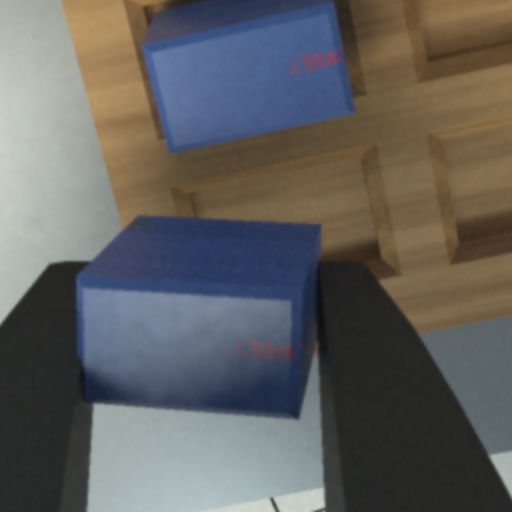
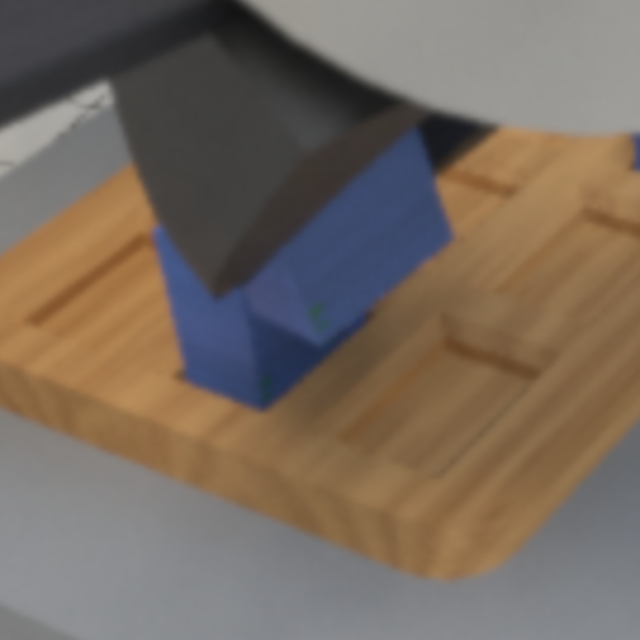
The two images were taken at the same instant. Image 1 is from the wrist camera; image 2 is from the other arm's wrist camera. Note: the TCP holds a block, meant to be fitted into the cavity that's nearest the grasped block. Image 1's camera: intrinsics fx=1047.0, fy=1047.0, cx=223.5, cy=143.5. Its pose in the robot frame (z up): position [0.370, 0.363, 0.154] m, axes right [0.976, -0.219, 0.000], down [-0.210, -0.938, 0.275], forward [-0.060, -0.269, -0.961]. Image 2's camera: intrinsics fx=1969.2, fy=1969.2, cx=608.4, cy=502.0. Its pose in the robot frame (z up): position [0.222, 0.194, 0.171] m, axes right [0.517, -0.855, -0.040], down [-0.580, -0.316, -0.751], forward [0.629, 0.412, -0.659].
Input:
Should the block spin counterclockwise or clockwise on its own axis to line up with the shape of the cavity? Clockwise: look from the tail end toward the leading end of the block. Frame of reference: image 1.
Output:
Counterclockwise
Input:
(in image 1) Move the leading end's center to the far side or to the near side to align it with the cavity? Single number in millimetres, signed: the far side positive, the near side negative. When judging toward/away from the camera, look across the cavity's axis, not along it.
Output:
3
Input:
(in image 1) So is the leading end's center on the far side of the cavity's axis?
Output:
No
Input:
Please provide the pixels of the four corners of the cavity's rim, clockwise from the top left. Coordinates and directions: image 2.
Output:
(330, 425), (442, 323), (541, 356), (433, 464)
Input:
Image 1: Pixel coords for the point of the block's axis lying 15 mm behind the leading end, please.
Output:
(205, 315)
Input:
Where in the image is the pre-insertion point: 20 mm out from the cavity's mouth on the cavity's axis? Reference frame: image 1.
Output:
(297, 294)
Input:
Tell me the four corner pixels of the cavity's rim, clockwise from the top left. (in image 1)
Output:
(188, 197), (363, 160), (384, 264), (213, 300)
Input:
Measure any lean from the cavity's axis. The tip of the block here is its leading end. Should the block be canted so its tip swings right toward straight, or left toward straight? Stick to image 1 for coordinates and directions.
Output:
Left
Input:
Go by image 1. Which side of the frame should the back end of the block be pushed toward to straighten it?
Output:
Right
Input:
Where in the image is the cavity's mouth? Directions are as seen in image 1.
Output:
(287, 231)
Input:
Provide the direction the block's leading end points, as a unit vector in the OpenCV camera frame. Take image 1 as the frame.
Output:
[0.17, -0.18, 0.97]
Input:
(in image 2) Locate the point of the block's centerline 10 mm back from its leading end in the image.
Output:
(328, 209)
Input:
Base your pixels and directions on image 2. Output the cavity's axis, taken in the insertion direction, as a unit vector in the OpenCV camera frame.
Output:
[0.04, 0.75, 0.66]
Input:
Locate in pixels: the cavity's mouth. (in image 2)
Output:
(438, 390)
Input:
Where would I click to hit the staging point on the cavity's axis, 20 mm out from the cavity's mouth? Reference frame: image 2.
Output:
(421, 251)
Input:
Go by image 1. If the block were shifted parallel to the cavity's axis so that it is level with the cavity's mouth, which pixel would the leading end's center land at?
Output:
(228, 213)
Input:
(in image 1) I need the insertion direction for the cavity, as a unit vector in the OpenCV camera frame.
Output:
[0.00, -0.28, 0.96]
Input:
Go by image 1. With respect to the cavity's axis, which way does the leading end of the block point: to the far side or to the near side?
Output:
Far side
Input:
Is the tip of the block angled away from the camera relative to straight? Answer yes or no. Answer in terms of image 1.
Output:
yes
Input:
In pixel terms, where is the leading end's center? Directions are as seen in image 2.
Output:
(356, 280)
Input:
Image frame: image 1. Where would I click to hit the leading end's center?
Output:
(229, 270)
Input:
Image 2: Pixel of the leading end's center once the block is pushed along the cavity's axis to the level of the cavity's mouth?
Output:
(376, 412)
